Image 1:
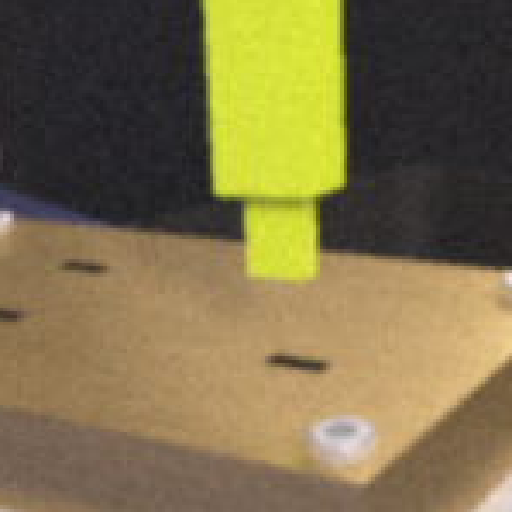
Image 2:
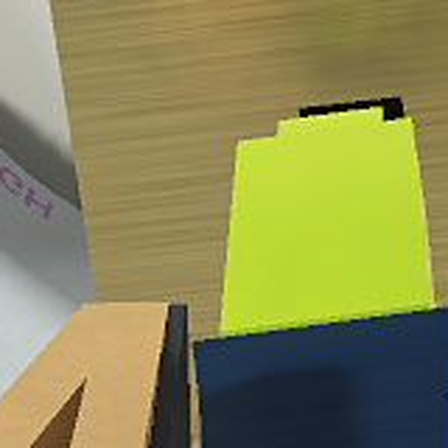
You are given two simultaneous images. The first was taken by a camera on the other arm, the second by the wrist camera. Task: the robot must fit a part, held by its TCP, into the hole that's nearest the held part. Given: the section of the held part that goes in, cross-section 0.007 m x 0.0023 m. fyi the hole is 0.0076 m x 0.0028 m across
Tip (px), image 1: [282, 275]
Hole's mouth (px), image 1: [297, 363]
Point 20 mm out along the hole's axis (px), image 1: [283, 186]
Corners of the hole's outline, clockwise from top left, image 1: [261, 363], [275, 353], [333, 363], [320, 373]
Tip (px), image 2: [332, 128]
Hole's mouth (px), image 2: [352, 121]
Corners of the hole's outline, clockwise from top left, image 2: [298, 108], [401, 96], [406, 134], [303, 145]
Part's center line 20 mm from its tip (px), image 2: [333, 253]
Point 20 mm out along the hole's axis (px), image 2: [339, 198]
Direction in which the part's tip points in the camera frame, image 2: [-0.02, -0.33, 0.94]
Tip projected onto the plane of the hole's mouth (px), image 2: [340, 90]
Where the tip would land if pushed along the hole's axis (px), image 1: [290, 372]
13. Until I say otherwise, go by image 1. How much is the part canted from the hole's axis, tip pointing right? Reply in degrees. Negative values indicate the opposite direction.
-2.4
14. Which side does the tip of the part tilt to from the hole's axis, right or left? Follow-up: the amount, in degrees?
2.4 deg left
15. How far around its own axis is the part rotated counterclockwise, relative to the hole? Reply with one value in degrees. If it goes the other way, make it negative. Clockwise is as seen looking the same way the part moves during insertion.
0.7
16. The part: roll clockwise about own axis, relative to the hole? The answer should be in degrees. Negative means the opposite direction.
-0.7
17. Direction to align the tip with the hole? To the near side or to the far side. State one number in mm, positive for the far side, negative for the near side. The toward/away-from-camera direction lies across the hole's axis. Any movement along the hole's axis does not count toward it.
2.3
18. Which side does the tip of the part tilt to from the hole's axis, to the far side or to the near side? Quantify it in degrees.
7.5 deg to the near side
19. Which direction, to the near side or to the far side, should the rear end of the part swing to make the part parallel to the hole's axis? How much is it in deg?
7.5 deg to the near side
